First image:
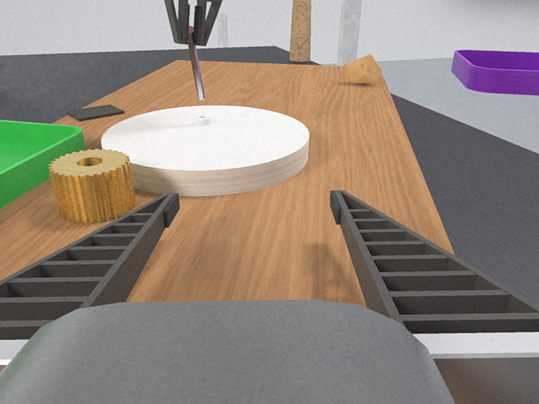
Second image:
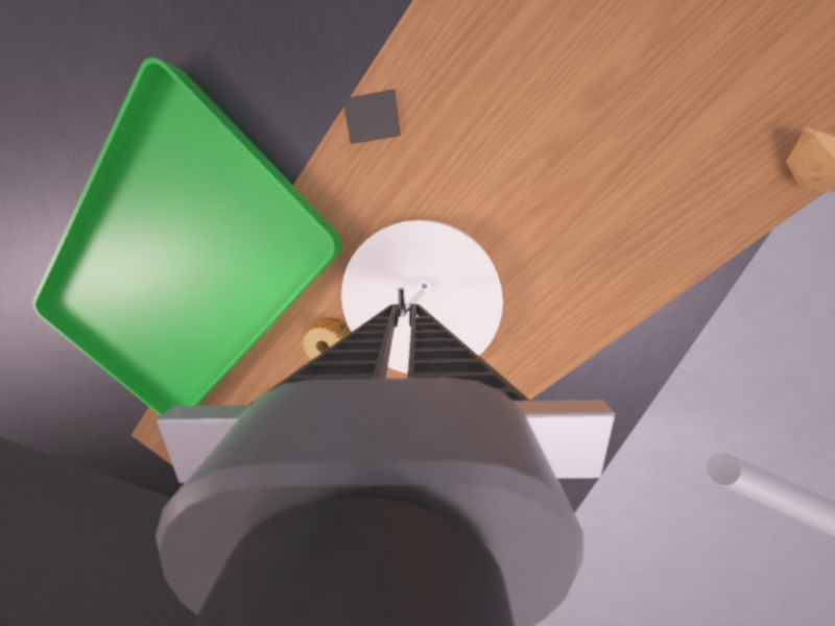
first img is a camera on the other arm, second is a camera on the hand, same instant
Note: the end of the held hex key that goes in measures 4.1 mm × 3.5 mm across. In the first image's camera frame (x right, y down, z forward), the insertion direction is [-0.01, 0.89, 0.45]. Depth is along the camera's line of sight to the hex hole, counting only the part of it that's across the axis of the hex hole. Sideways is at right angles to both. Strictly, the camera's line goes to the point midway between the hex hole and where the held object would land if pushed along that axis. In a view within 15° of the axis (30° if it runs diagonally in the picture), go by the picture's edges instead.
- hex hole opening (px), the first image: [202, 116]
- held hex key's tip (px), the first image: [201, 99]
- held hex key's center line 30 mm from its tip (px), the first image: [191, 44]
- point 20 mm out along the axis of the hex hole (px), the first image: [199, 81]
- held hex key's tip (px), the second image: [422, 292]
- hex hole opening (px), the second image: [424, 286]
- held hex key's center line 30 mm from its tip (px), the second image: [406, 307]
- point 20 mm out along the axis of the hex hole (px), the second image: [419, 295]
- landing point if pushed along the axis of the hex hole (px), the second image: [424, 287]
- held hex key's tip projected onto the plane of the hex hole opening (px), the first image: [202, 117]
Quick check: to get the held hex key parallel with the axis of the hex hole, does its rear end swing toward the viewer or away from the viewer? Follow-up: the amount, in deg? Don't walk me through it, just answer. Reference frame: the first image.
away, 4 degrees
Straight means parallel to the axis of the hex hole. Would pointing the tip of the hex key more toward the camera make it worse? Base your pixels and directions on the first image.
No
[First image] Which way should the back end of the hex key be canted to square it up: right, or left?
It should be canted right.
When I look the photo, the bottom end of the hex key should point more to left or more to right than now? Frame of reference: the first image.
left
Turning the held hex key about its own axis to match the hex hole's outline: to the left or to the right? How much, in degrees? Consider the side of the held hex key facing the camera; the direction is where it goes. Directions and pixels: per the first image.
Can't tell exactly from this view: probably between 35 degrees left and 7 degrees right. A closer look or another angle would help.
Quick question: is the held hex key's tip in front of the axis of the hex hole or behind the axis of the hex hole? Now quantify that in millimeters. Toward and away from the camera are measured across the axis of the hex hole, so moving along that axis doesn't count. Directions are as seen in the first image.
in front, 0.9 mm
